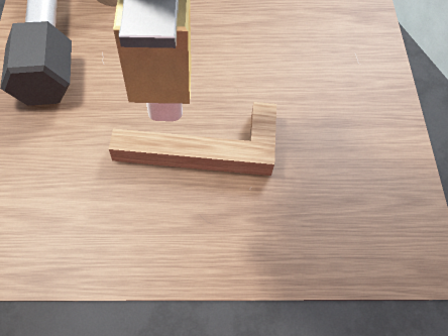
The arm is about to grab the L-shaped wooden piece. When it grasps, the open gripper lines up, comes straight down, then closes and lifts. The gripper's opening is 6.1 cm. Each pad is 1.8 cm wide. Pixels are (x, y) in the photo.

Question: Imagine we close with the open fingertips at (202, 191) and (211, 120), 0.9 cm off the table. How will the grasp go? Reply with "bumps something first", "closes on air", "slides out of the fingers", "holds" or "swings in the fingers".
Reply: holds
